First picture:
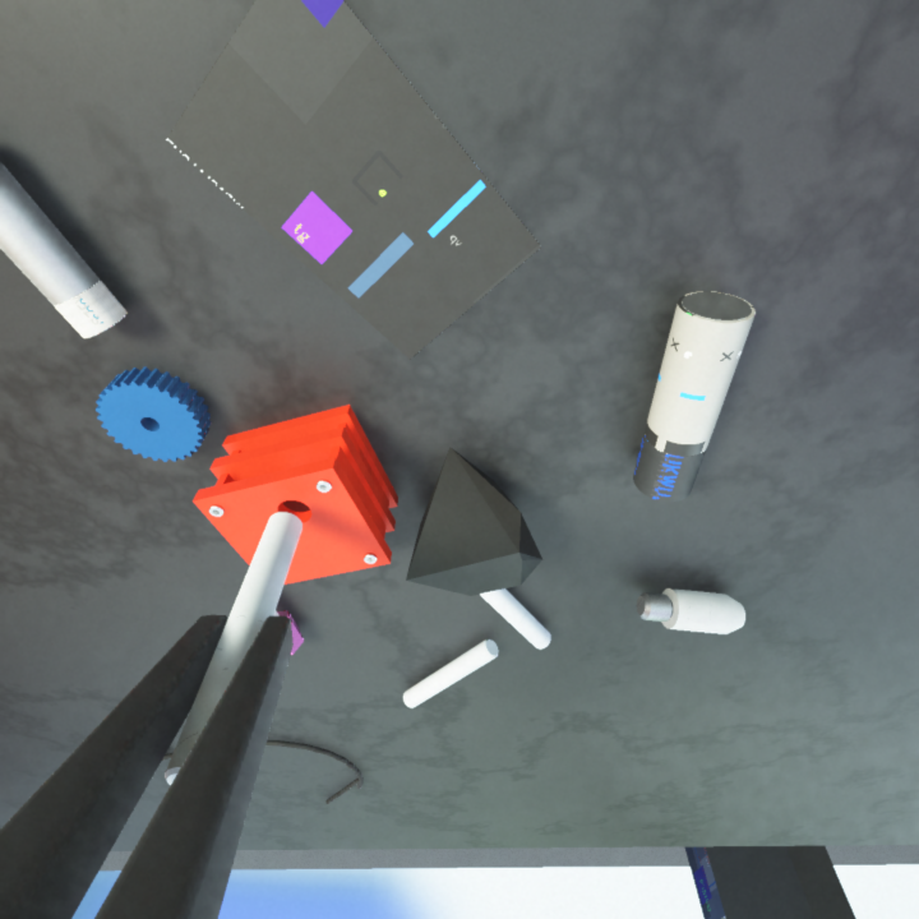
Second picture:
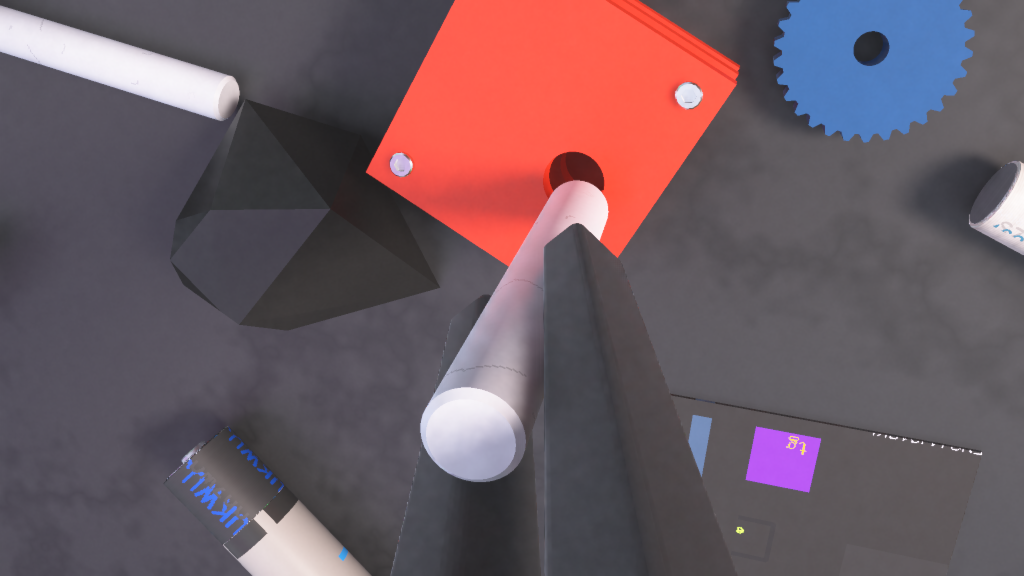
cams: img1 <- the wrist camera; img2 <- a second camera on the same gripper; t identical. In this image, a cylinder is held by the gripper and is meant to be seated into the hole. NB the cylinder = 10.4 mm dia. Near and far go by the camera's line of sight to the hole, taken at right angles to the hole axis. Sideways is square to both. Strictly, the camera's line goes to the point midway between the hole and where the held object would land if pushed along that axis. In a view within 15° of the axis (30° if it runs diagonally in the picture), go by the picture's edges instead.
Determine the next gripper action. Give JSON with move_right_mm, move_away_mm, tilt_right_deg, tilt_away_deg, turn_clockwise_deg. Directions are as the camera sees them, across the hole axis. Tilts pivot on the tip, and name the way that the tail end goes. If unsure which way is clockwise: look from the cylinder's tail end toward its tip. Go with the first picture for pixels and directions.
{"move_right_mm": 1.4, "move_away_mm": 3.4, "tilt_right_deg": 2, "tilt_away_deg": 4, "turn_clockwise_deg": 0}
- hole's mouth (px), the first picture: (294, 512)
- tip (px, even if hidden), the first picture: (286, 522)
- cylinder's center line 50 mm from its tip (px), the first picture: (232, 667)
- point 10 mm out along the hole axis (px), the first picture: (287, 535)
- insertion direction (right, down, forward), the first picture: [0.00, -0.65, 0.76]
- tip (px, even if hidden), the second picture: (578, 208)
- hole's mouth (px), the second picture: (573, 182)
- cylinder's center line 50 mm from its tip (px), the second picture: (522, 329)
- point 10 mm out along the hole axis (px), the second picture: (562, 195)
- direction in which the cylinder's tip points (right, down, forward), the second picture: [0.20, -0.37, 0.91]
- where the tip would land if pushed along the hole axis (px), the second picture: (586, 198)
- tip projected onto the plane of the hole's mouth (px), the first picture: (292, 504)
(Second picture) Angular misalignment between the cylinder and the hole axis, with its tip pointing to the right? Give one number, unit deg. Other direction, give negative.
-2.7
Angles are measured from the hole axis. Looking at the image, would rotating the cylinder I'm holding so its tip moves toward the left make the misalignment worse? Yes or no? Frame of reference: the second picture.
Yes
